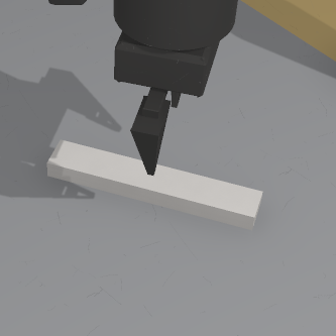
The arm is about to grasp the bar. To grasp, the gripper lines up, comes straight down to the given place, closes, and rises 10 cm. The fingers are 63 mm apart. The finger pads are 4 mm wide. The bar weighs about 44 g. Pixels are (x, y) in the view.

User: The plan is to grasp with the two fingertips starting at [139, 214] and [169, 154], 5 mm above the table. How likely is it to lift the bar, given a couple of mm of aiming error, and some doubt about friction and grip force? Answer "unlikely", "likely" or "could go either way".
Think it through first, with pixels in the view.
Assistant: Way in: clear.
The fingers overlap it by 8 mm from their tips.
Width at the pads: 25 mm
Once gripped, the pads press on it head-on.
Weight: about 44 g
Center of mass: [153, 183], 1 mm horizontally from the middle of where it's gripped
The pads can hold that.
Answer: likely
